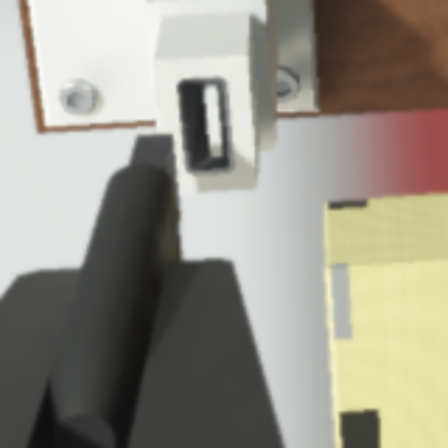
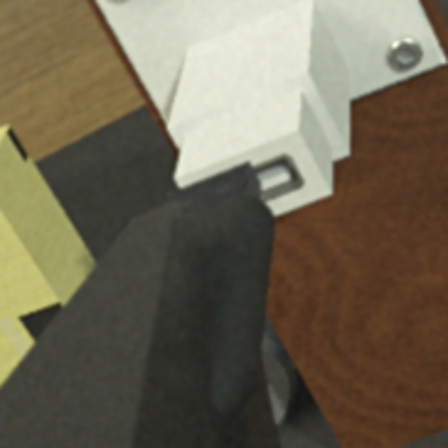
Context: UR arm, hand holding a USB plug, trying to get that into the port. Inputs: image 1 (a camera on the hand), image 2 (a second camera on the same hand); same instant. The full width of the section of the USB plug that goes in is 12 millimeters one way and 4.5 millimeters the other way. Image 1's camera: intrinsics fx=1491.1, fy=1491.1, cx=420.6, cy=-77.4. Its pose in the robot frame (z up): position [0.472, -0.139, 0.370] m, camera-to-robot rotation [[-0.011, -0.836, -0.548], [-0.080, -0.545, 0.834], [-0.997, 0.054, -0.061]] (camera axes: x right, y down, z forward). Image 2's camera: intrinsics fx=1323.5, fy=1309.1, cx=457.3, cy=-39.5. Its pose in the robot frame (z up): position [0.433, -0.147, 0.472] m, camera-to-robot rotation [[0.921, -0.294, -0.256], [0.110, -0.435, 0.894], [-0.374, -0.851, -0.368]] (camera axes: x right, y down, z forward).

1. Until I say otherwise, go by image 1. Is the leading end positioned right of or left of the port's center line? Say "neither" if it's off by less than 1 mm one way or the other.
Left
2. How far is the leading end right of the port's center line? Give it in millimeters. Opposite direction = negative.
-4.8
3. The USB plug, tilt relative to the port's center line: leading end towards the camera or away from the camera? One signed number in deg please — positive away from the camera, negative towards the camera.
0
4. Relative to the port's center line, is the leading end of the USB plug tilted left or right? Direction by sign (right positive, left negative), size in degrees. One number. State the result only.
2
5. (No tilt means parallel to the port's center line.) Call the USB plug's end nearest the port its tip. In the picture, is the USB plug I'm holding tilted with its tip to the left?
No
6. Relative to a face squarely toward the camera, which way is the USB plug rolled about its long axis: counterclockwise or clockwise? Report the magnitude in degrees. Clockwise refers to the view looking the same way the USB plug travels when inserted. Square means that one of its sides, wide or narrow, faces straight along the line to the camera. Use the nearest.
17° counterclockwise
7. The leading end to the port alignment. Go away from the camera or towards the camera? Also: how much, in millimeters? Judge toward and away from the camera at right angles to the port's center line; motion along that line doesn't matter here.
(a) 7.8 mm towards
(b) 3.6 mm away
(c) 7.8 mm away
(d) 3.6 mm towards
d
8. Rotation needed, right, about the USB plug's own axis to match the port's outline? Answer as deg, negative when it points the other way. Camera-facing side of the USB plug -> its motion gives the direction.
0
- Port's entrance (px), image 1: (206, 126)
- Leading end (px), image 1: (159, 176)
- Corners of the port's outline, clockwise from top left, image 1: (181, 83), (222, 80), (229, 168), (190, 171)
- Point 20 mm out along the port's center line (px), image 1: (195, 214)
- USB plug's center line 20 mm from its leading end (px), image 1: (136, 271)
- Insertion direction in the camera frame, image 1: [-0.08, -0.37, 0.93]
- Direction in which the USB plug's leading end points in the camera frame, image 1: [-0.04, -0.36, 0.93]
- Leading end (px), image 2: (216, 188)
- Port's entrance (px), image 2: (253, 186)
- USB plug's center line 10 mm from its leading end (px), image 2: (208, 226)
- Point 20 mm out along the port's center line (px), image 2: (243, 267)
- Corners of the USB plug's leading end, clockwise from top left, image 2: (168, 191), (249, 159), (263, 185), (183, 217)
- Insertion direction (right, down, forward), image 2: [-0.08, -0.37, 0.93]
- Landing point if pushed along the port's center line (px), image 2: (220, 162)
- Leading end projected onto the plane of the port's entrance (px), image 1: (164, 147)
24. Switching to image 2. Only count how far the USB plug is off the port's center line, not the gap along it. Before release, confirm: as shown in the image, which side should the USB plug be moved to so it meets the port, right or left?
Right
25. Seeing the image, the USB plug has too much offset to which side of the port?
The left
